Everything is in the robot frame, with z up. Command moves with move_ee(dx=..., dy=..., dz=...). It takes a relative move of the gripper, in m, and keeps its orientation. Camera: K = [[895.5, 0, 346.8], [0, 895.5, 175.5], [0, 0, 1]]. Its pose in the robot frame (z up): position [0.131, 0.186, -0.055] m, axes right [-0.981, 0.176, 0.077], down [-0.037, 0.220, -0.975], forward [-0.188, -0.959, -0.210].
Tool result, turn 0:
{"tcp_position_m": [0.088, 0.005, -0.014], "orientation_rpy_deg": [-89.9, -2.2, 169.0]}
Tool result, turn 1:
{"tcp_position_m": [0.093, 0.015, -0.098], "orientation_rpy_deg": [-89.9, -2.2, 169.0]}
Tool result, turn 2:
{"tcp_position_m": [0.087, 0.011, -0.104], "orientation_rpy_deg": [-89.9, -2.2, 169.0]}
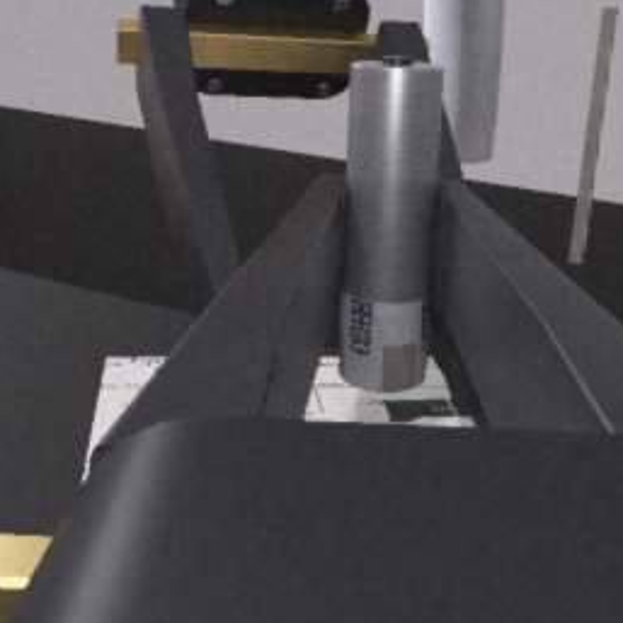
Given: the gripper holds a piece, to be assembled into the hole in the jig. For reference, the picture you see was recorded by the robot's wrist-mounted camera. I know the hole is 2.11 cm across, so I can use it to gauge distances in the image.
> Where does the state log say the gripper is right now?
[0.087, 0.011, -0.104]

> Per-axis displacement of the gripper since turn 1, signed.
[-0.006, -0.004, -0.006]

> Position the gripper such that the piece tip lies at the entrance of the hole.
move_ee(dx=-0.004, dy=0.009, dz=-0.011)
